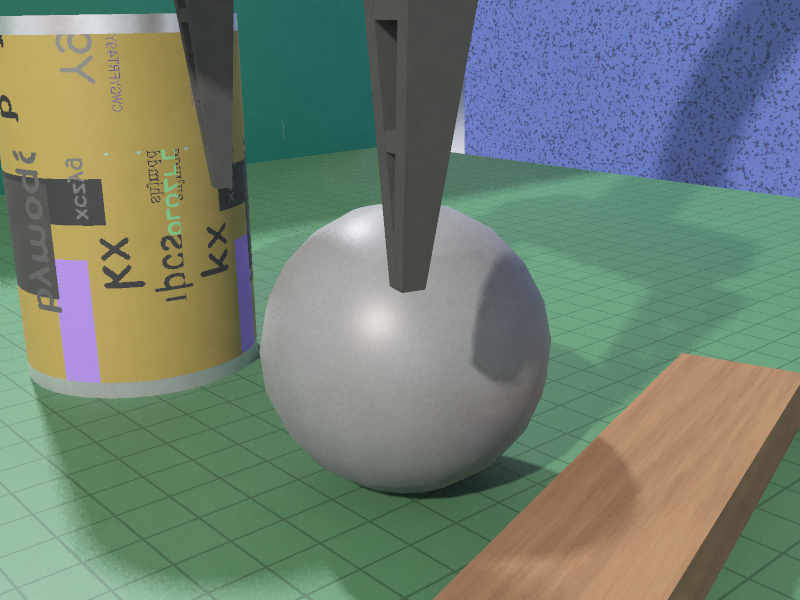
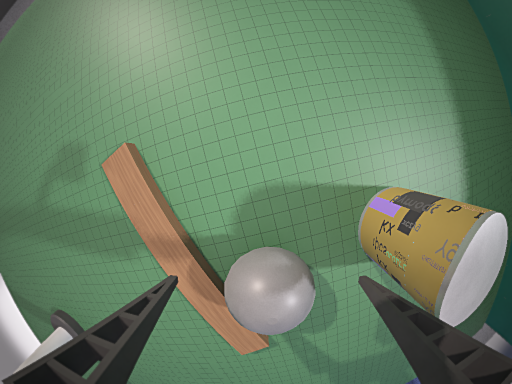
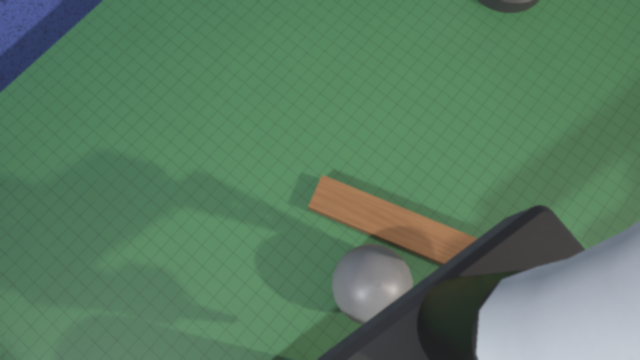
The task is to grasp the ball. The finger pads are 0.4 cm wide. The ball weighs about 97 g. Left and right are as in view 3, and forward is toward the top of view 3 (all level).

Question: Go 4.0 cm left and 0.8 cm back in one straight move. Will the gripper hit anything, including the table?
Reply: Yes
